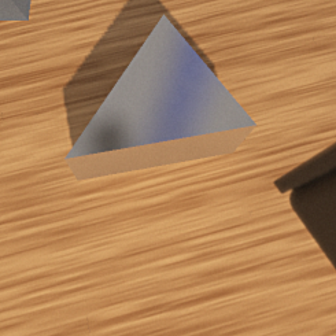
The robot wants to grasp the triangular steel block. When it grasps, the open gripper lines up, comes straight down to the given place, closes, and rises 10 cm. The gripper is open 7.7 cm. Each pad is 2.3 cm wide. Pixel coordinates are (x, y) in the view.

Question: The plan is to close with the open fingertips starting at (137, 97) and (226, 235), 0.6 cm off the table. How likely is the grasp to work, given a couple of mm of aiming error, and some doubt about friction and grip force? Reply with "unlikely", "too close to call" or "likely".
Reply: unlikely
